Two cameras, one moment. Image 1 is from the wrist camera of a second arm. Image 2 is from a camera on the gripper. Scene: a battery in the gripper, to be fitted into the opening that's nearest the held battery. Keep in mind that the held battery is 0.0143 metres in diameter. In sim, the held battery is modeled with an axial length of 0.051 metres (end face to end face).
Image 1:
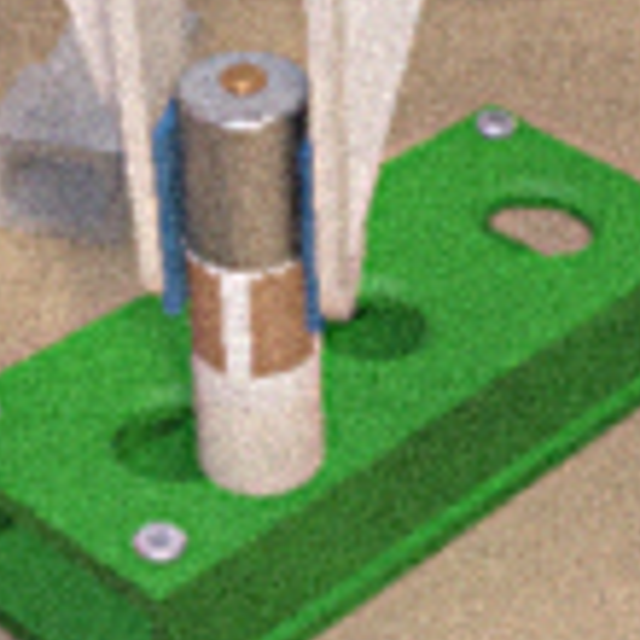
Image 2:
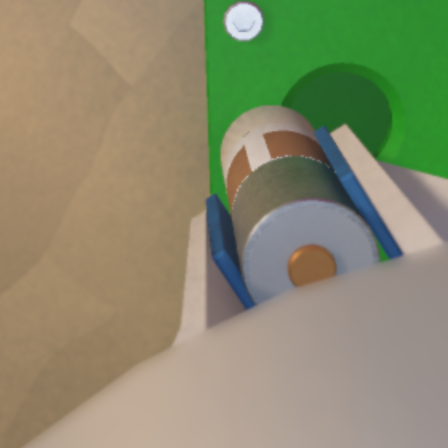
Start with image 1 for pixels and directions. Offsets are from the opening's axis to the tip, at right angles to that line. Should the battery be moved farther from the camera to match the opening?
Yes
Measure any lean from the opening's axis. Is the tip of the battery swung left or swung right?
It's swung right.
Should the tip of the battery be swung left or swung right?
It should be swung left.
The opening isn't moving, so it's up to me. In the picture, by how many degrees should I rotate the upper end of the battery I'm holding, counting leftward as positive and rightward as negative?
-3°
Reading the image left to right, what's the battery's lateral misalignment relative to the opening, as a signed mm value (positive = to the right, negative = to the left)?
+9.8 mm
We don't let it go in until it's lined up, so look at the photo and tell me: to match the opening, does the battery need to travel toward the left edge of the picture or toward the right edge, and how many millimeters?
Toward the left edge, 9.8 mm
